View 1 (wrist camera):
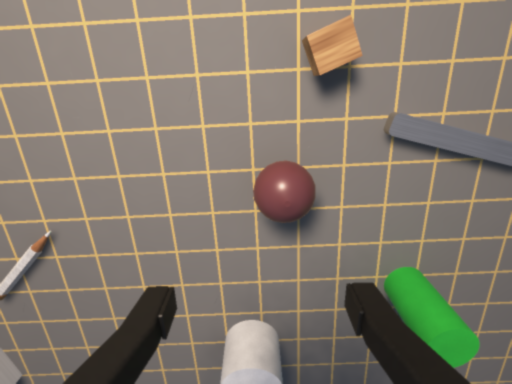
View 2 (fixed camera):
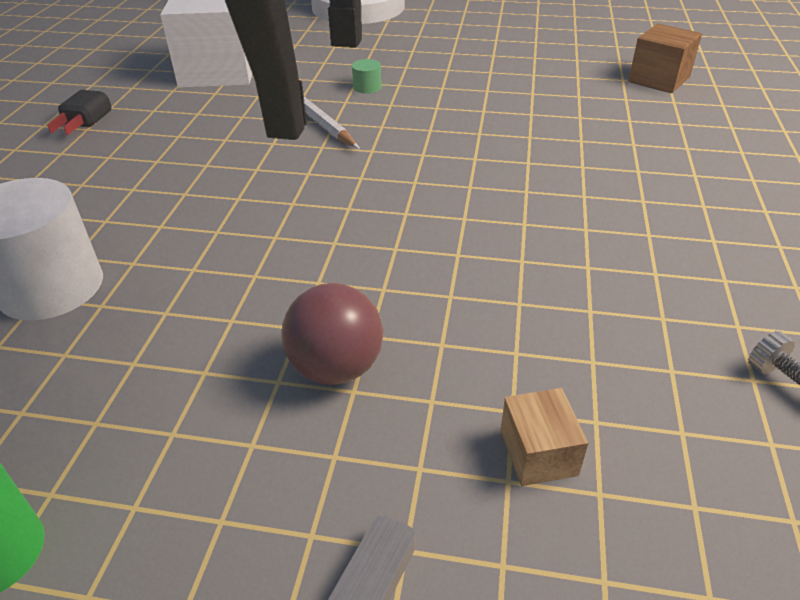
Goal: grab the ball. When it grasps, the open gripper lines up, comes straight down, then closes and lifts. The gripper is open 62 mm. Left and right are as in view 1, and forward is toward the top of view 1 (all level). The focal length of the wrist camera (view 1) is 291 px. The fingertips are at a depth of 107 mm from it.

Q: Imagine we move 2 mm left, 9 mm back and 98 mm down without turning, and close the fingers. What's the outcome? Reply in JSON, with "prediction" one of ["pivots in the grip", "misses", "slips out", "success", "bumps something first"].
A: {"prediction": "bumps something first"}

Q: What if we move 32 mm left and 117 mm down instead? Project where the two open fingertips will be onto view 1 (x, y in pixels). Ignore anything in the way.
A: [173, 188] and [256, 187]

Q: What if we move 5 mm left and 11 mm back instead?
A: [164, 320] and [328, 317]

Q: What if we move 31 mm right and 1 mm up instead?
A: [259, 298] and [429, 295]

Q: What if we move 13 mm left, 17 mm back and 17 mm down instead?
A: [160, 301] and [300, 298]
